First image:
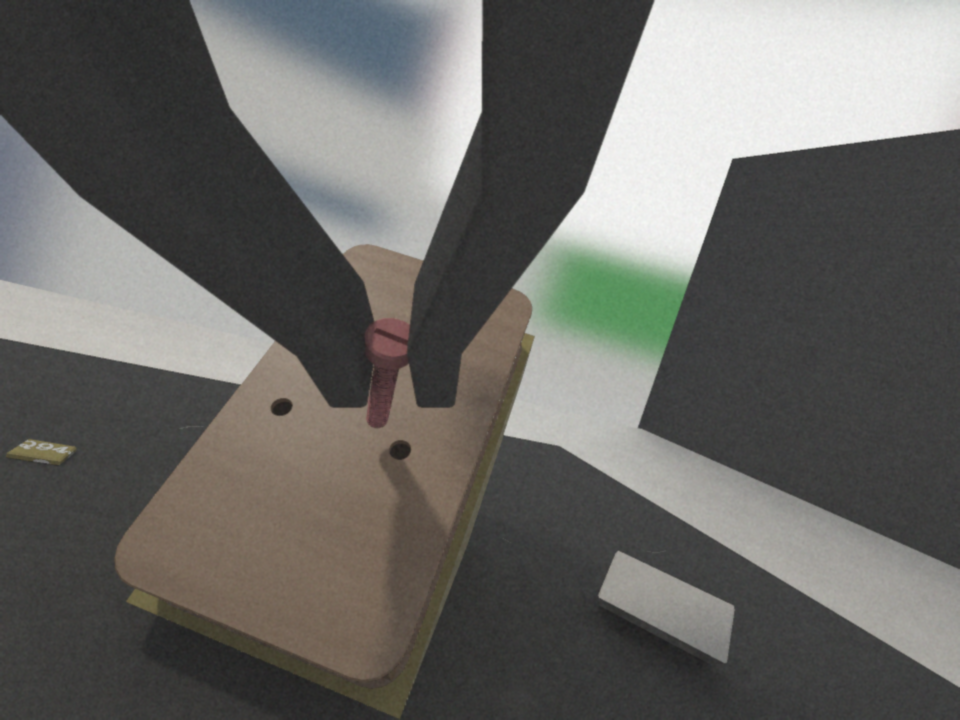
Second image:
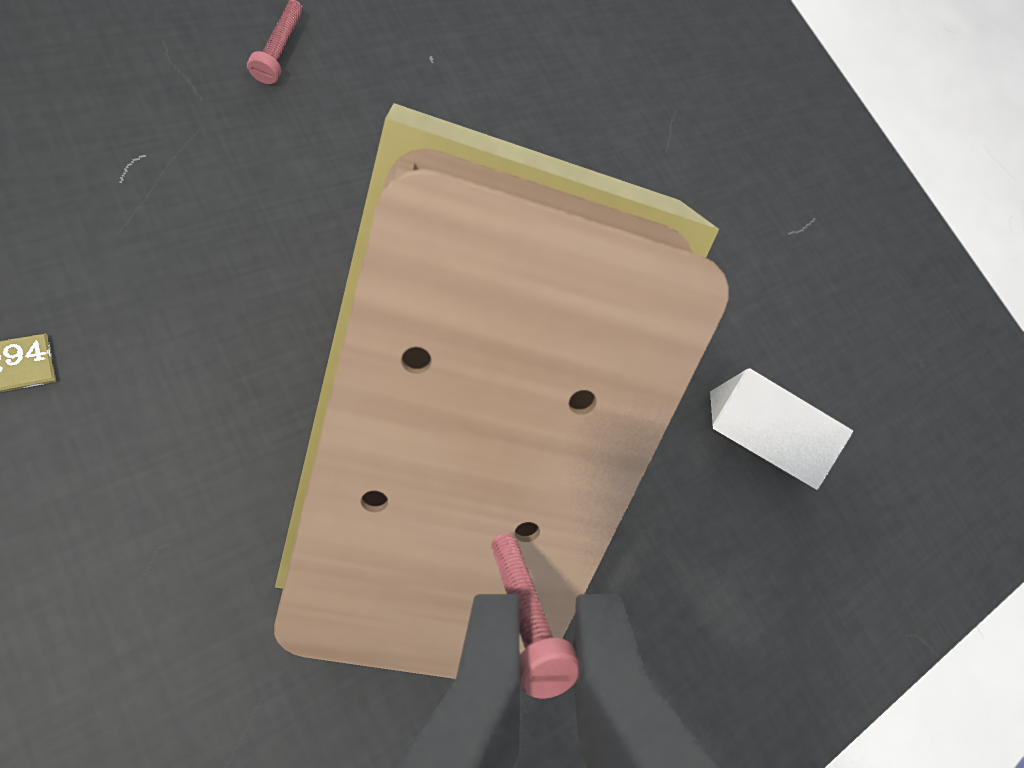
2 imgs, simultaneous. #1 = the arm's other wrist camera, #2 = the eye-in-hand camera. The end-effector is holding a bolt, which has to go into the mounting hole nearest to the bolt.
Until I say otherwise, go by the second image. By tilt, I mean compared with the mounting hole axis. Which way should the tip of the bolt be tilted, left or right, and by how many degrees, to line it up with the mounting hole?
Right, 9 degrees

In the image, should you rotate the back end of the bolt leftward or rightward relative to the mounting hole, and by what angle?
Leftward, 9°

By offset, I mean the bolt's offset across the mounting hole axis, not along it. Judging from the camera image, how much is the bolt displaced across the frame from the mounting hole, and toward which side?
6 mm toward the left

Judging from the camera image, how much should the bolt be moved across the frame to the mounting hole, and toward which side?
6 mm toward the right

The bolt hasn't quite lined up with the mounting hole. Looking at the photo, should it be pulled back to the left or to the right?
It should be pulled back to the right.

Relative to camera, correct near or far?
Far

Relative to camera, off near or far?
Near

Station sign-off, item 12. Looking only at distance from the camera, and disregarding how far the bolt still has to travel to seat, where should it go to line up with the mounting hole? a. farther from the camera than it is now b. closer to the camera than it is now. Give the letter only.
a
